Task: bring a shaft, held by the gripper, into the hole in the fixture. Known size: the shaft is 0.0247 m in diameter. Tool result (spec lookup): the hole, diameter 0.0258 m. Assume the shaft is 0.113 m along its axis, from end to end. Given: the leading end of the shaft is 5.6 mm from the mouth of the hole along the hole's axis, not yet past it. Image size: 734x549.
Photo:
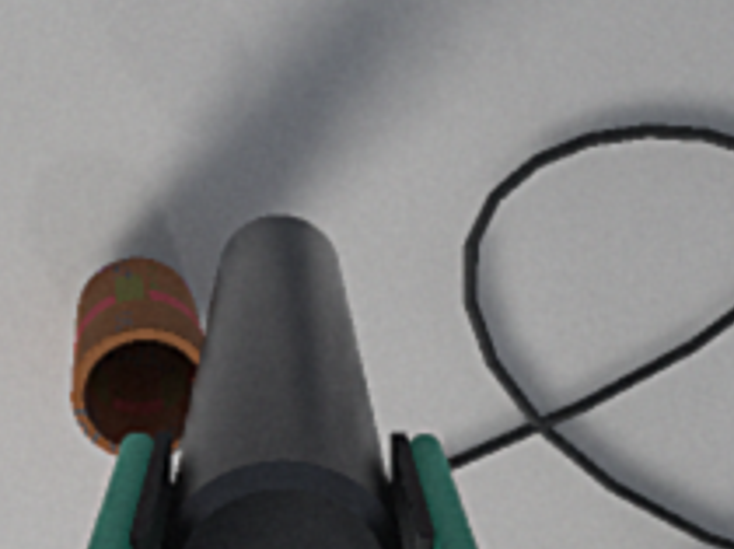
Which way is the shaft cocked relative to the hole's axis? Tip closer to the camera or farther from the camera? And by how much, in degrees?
3° farther

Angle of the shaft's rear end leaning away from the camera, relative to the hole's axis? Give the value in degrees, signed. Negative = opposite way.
-3

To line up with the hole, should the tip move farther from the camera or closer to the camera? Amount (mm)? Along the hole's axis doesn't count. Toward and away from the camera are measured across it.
20.1 mm farther

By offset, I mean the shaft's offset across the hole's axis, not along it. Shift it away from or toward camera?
Away

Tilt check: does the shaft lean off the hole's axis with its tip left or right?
right

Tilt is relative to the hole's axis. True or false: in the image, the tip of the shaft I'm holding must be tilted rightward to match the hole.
False
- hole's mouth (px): (144,396)
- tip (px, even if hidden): (279,272)
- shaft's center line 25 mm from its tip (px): (279,310)
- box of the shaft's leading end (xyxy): [228, 222, 330, 320]
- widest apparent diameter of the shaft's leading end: 102 px
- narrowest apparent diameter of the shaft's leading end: 98 px
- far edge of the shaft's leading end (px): (290,319)
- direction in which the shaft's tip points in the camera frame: [0.00, -0.30, 0.95]
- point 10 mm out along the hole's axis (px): (146,415)
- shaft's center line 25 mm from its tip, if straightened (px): (301,311)
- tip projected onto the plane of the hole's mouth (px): (274,264)
